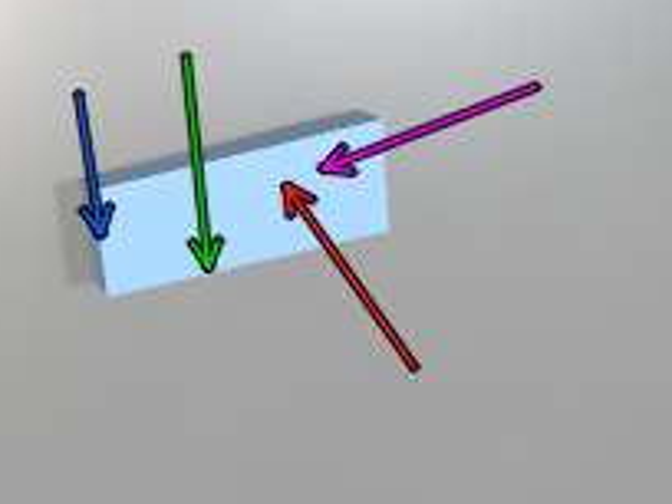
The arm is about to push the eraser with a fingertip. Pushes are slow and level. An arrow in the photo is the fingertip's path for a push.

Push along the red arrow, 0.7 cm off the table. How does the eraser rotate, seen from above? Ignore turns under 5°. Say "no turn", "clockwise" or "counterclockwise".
counterclockwise

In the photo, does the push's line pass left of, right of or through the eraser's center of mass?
Right of it

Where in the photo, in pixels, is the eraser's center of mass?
(231, 204)

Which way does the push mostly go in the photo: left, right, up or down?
up
